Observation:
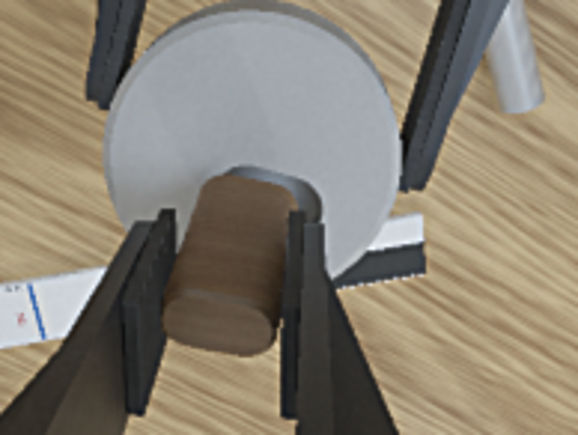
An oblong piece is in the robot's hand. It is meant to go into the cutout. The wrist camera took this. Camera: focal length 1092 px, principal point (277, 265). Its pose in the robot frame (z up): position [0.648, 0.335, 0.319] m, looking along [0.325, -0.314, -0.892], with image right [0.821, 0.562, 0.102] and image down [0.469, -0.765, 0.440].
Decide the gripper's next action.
Swing the oblong piece's back end 8.9° nearer to the camera, pivoting on its tip. Turn it 5.5° clockwise, as seen from its back end. Shift the oblong piece 3.2 mm to the right. Then slide it straight in.
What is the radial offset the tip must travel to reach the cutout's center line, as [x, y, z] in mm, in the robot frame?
[3.1, 0.8, 0.5]
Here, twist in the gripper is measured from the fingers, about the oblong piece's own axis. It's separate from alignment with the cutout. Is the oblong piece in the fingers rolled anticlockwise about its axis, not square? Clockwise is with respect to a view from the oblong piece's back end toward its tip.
No
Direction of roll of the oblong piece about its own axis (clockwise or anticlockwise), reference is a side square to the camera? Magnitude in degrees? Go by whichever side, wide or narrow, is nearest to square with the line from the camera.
4.2° anticlockwise
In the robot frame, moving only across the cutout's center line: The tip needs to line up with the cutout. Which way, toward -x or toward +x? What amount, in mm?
3.1 mm +x
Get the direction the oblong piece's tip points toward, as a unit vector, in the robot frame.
[0.12, 0.16, -0.98]
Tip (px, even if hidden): (248, 202)
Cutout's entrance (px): (267, 205)
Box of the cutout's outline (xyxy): [211, 165, 322, 244]
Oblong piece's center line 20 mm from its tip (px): (233, 261)
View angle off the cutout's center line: 18.4°
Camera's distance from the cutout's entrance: 18.7 cm
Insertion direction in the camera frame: [0.04, -0.36, 0.93]
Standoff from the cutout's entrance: 2.2 mm
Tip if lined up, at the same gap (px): (266, 209)
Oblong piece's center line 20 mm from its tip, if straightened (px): (240, 243)
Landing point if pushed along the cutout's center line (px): (249, 198)
